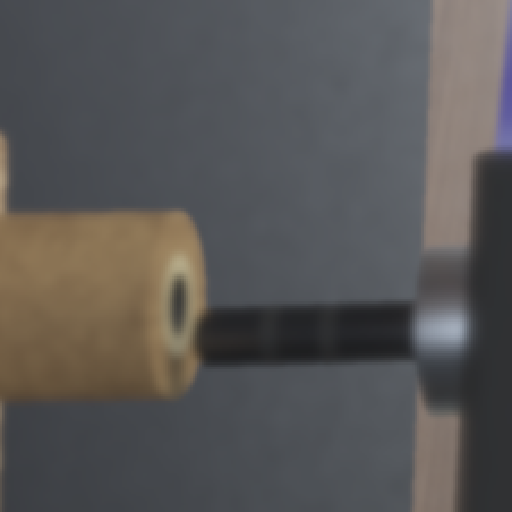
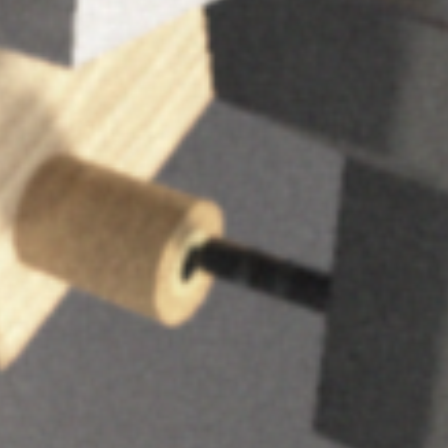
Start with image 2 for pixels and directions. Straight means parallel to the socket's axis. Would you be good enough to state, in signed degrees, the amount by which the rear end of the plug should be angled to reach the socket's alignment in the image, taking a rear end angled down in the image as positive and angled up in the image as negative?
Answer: +2°
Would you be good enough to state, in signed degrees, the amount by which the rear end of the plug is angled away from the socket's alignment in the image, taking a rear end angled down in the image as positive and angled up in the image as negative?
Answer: -2°
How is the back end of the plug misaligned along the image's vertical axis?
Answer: Tilted up
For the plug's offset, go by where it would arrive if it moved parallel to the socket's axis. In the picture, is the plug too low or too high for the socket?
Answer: It's too high in the picture.
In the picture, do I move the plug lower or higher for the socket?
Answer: Move it lower in the picture.
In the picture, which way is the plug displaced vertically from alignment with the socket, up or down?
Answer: Up
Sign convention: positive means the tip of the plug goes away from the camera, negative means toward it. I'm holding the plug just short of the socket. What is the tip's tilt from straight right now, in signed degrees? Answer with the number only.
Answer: -3
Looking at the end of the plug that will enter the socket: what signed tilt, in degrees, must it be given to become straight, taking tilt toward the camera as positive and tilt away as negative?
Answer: -3°
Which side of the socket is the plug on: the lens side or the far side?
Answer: the lens side
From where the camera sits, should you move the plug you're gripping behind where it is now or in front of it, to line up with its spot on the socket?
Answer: Behind
